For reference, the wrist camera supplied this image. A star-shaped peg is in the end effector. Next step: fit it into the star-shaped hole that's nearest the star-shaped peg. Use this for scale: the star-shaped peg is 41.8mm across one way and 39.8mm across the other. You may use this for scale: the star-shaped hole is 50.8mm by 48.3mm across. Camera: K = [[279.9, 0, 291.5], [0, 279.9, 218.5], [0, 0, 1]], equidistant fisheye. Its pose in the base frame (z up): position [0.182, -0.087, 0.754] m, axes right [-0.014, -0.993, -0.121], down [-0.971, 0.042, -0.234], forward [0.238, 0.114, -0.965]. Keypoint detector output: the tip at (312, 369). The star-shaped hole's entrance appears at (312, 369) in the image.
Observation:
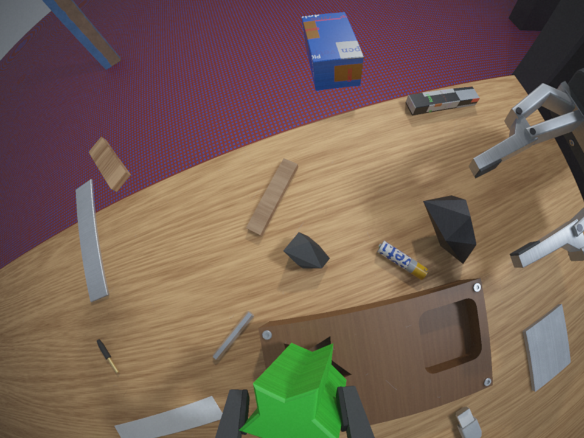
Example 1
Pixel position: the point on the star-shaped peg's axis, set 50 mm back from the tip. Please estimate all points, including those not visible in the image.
(296, 404)

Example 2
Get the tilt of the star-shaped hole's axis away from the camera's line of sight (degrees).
17.5°

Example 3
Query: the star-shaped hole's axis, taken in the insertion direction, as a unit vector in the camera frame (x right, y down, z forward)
[0.12, 0.23, 0.96]

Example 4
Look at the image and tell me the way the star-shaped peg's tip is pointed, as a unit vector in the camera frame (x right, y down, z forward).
[0.22, 0.18, 0.96]

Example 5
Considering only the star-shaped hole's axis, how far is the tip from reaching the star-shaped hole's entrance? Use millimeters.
11.4 mm

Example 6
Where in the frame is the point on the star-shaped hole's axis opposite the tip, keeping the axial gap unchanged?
(311, 375)

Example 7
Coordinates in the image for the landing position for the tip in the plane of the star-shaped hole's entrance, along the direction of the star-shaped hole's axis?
(313, 364)

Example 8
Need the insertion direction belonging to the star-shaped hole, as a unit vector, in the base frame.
[0.00, 0.00, -1.00]

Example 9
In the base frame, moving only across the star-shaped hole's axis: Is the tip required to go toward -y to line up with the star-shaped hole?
no

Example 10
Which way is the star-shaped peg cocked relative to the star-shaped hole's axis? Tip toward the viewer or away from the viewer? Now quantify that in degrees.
toward, 4.1°

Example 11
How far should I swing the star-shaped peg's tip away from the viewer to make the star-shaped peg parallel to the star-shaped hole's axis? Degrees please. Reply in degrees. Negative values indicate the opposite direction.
+4.1

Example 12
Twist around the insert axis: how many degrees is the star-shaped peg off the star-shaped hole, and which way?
8.8°, clockwise

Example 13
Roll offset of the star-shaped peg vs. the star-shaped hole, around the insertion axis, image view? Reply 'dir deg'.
cw 8.8

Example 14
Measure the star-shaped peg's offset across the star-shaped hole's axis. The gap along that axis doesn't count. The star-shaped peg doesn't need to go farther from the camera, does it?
Yes, it does.

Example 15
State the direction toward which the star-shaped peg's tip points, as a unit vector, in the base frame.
[0.05, -0.10, -0.99]

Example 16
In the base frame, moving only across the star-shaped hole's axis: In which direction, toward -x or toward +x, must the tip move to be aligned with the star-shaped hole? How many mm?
-x, 4.1 mm
